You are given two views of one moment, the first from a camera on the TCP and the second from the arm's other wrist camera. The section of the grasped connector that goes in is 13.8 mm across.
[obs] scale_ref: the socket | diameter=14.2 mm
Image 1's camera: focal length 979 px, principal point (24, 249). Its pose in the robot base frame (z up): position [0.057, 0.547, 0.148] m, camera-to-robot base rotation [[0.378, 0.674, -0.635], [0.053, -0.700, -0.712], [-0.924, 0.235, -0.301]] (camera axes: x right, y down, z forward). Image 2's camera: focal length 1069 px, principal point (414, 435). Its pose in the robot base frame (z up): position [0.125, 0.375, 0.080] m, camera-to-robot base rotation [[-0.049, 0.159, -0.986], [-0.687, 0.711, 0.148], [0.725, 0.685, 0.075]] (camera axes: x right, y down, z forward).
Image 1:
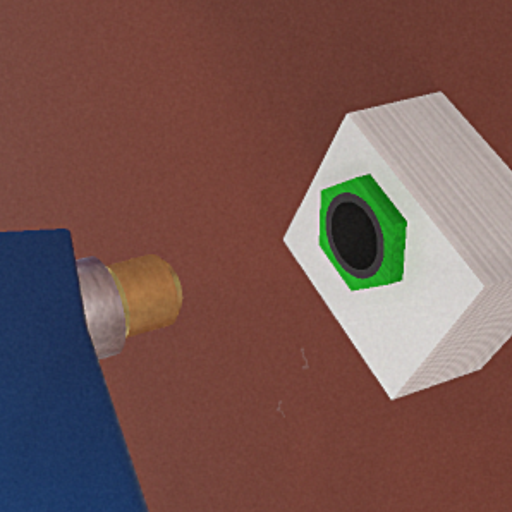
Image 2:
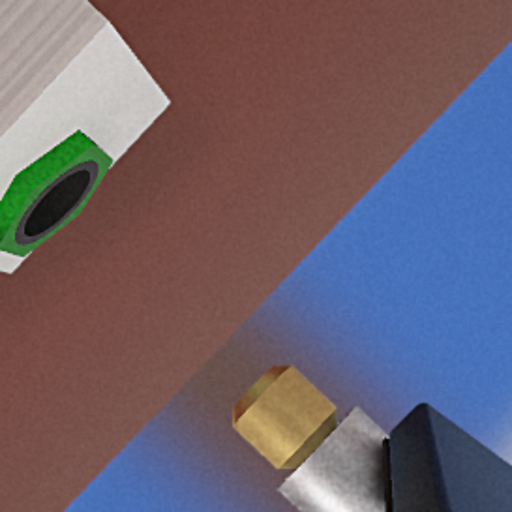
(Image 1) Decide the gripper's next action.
It's lined up and straight, so push it straight in.
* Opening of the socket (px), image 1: (353, 235)
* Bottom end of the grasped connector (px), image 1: (169, 287)
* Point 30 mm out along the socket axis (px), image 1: (225, 271)
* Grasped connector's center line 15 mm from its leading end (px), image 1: (97, 306)
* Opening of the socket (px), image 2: (57, 203)
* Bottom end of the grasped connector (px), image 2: (253, 387)
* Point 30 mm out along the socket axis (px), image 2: (197, 334)
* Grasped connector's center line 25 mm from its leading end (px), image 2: (366, 493)
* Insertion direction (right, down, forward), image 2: [-0.72, -0.68, -0.07]
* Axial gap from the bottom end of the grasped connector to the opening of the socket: 42 mm
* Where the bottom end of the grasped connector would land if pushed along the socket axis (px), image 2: (57, 203)
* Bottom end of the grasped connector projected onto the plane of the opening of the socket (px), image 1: (353, 235)
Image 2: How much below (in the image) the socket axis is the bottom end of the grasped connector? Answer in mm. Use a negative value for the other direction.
0
